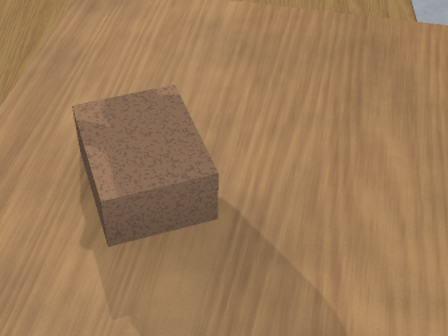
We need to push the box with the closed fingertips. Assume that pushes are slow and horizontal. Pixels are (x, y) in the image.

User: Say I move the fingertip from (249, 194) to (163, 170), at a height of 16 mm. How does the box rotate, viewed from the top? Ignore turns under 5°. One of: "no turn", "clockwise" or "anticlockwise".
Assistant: clockwise
